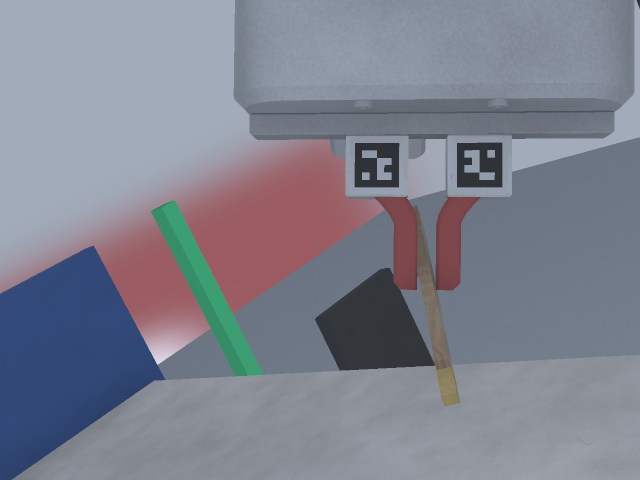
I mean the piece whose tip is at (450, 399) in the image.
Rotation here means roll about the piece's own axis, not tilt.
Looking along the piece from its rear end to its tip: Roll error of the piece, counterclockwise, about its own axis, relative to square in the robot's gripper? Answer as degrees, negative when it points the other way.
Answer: -15
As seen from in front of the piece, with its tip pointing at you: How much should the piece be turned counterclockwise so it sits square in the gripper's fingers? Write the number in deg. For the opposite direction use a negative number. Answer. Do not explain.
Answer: -15
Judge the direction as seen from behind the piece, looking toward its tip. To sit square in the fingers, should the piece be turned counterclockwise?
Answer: Yes
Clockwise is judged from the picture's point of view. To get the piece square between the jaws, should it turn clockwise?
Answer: Yes
